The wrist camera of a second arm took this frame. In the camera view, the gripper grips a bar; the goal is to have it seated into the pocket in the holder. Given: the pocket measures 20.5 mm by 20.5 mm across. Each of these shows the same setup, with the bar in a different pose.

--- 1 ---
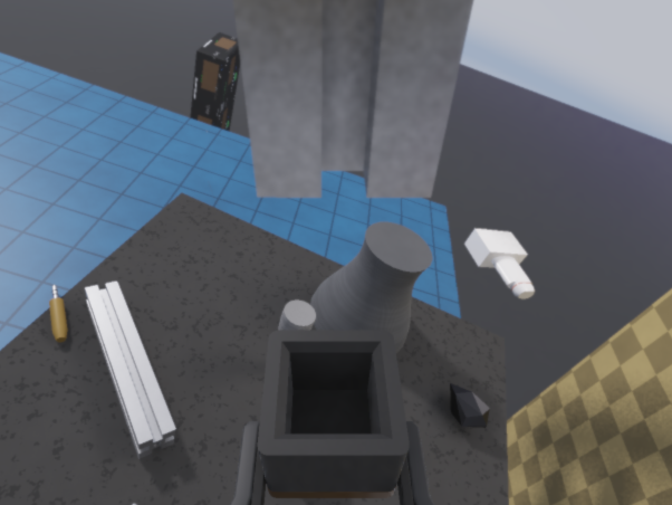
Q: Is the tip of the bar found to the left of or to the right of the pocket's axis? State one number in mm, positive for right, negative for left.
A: 0.1
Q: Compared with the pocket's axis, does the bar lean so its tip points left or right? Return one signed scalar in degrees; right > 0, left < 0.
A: -0.1
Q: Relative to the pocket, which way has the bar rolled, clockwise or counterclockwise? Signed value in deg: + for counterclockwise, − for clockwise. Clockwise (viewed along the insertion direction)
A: 0.0
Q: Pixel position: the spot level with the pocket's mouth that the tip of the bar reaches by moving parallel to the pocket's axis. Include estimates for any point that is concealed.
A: (332, 385)

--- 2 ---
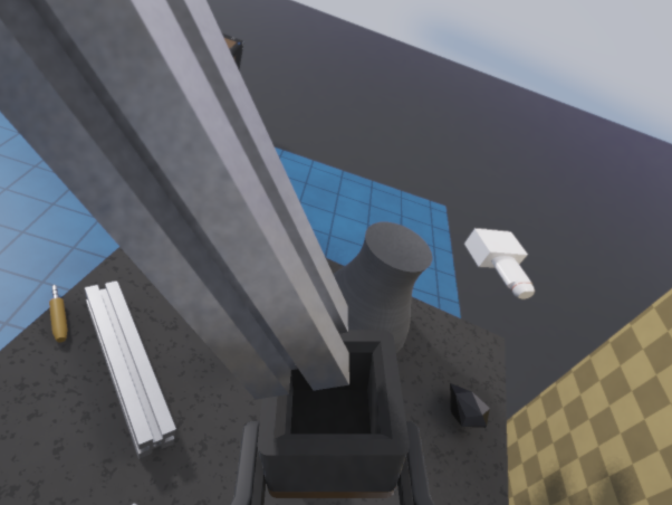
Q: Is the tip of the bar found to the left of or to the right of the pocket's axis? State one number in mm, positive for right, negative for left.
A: -6.2
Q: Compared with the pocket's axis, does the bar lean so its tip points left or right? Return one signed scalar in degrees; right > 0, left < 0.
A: 19.1
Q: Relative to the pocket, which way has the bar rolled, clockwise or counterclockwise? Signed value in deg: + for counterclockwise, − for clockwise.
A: -1.4
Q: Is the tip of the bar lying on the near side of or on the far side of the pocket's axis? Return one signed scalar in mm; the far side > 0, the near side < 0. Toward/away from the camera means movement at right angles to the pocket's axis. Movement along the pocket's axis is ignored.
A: 2.8
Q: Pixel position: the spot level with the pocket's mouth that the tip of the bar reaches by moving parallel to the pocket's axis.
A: (304, 375)

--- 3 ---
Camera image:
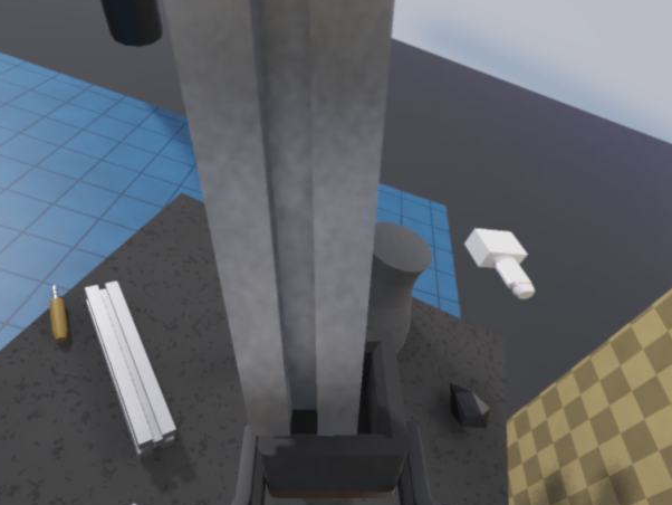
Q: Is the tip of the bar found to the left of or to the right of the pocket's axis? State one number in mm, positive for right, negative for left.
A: -5.8
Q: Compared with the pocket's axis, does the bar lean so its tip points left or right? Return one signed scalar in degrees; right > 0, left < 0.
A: 0.3
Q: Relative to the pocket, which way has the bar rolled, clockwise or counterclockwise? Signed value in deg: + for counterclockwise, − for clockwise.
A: 0.0
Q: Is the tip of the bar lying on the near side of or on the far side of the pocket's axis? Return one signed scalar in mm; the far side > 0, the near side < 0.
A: -4.9
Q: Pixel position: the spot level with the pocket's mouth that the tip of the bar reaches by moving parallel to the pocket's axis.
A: (306, 406)

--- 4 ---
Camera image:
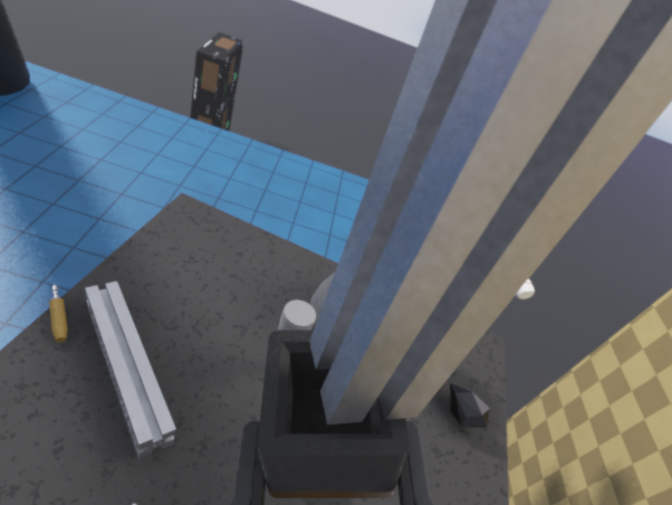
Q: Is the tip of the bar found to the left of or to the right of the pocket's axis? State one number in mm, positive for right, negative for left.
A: 6.3
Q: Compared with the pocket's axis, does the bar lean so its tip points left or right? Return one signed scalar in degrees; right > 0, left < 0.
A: -13.3
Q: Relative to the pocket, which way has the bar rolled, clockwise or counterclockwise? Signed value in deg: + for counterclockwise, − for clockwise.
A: 11.4
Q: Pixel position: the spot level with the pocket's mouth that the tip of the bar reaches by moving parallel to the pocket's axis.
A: (360, 385)
